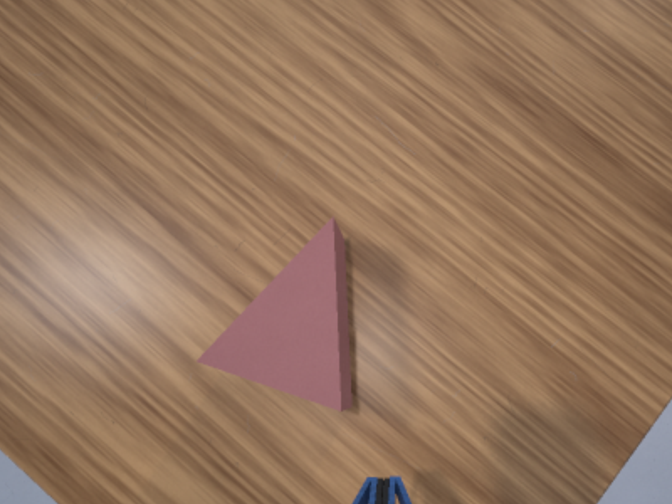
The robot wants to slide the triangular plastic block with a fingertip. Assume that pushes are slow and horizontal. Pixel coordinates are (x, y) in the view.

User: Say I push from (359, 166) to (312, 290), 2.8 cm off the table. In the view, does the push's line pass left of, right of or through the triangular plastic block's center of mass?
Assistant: Through it

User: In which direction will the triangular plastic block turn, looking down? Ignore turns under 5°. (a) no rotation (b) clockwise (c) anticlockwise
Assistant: a
